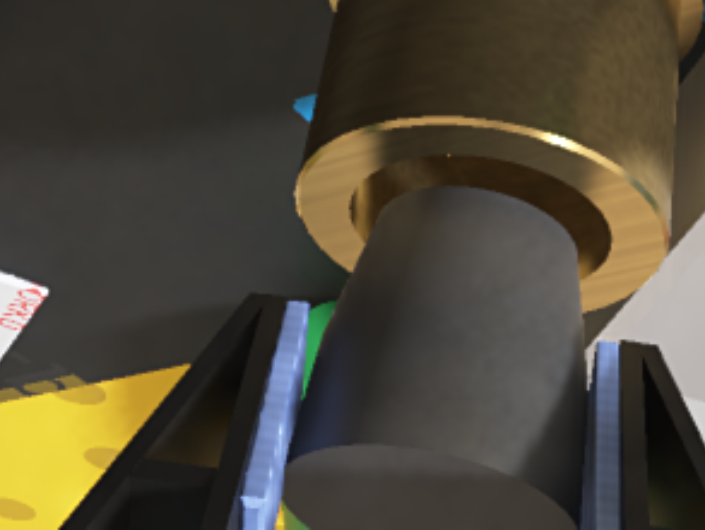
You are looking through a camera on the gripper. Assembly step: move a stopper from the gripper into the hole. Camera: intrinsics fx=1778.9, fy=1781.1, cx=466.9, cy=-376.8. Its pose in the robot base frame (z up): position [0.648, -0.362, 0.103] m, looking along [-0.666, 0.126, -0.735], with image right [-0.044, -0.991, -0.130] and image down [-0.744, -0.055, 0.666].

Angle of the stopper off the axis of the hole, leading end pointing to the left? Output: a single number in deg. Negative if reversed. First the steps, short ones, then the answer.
Leading end at (476, 242)
20 mm back along its center line: (432, 487)
If it were straight, that would be at (442, 488)
The difference has a component of 10.3 px to the left
At about 13.4 px/mm, that's 10.3 / 13.4 = 0.8 mm
Its rear end leans asin(0.8 / 20) = 2° that way, so its leading end points to the right
Answer: -2
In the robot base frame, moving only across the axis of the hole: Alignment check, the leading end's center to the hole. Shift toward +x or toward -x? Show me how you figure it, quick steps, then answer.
Move to the right ≈ 0.1 mm, along [-0.11, -0.99, 0.00]
Move further from the camera ≈ -1.5 mm, along [-0.99, 0.11, 0.00]
x: 0.1 × -0.11 + -1.5 × -0.99 = 1.5 mm
Answer: +x
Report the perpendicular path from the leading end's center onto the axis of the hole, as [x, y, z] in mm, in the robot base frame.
[1.5, -0.3, 0.0]
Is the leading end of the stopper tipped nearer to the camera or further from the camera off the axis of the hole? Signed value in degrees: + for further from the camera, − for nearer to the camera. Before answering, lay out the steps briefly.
If it were straight, the stopper would be seen about 62° from end-on
It's seen about 62° from end-on
Its rear end leans 62 - 62 = 0°
Answer: 0
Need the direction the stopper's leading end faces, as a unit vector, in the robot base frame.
[0.00, -0.04, -1.00]
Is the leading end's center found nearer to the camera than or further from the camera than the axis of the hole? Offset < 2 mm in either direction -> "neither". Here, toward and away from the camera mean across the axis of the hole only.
neither
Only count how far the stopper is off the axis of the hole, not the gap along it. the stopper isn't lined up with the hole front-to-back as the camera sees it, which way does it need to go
forward, toward the camera
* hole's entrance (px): (479, 227)
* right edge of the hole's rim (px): (611, 248)
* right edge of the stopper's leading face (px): (576, 261)
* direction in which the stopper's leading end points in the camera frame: [0.17, -0.66, 0.73]
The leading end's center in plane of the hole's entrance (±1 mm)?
yes
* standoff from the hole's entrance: 0.5 mm
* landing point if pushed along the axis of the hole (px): (477, 236)
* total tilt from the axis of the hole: 2°
